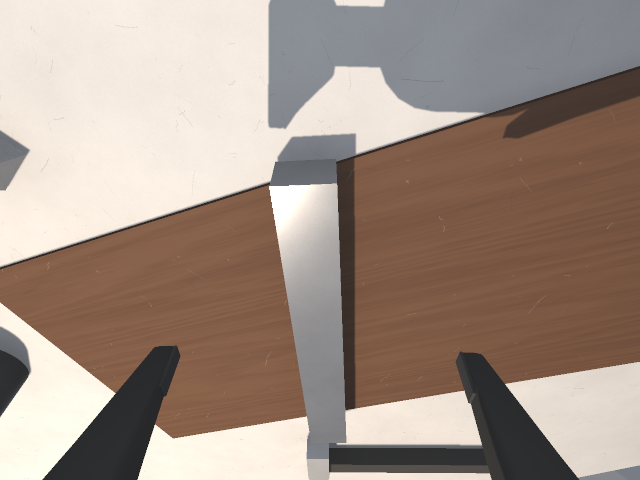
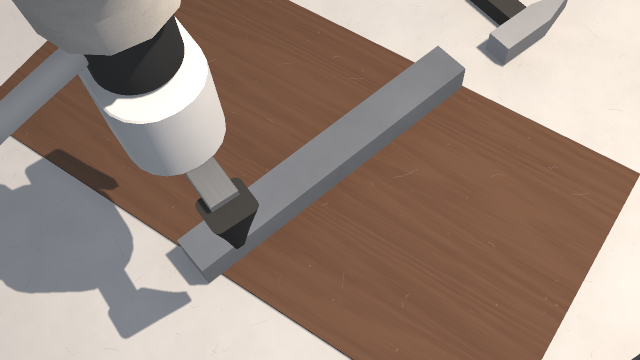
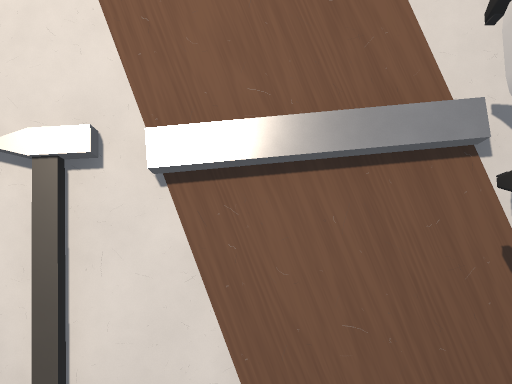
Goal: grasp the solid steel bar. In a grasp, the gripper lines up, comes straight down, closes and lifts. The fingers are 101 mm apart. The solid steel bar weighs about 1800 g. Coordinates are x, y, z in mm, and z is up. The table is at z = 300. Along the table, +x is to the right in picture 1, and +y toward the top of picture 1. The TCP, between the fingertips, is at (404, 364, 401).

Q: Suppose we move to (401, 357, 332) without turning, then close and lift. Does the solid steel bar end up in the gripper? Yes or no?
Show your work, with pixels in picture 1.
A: Open fingertips: (217, 245) and (411, 250)
Their height above the table: 32 mm
Way in: clear.
Between the pads: nothing. They close 5 mm short of it.
Answer: No
